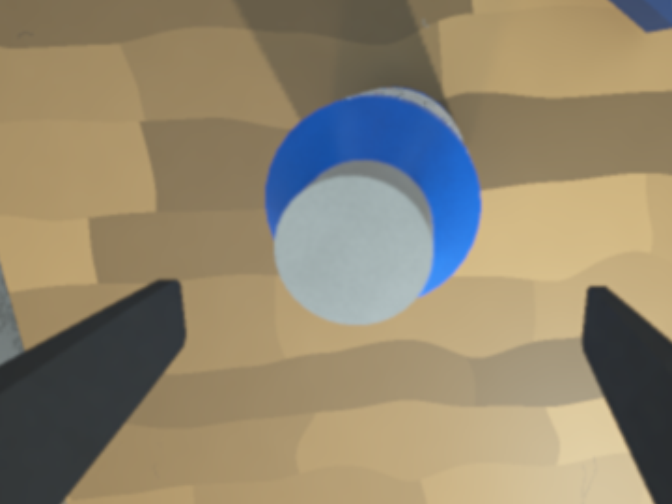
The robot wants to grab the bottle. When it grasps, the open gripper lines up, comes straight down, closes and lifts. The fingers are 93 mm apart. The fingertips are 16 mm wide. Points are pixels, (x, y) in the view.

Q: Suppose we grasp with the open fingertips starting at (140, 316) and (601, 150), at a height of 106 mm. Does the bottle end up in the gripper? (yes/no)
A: yes
